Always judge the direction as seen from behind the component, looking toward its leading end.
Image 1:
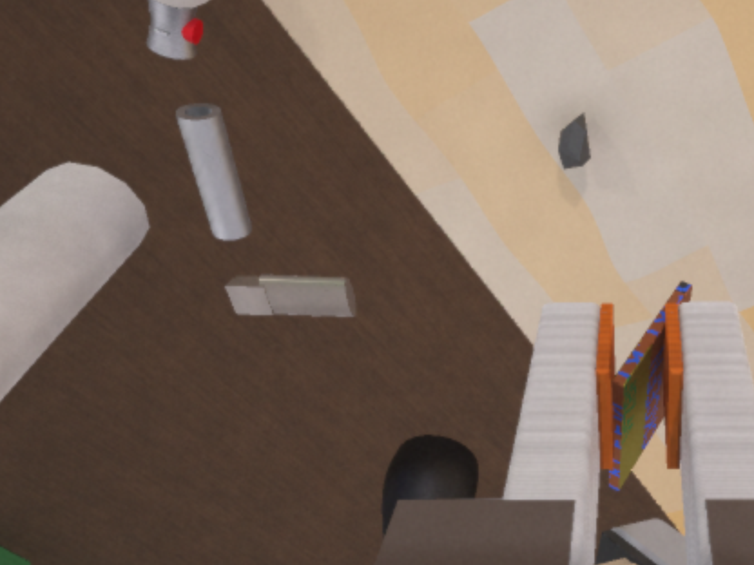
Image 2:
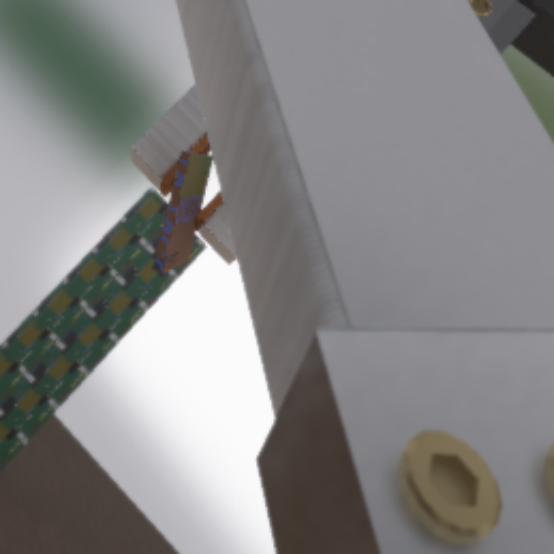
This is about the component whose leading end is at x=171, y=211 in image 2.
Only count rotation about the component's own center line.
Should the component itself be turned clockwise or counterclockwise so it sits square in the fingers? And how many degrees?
counterclockwise, 28°
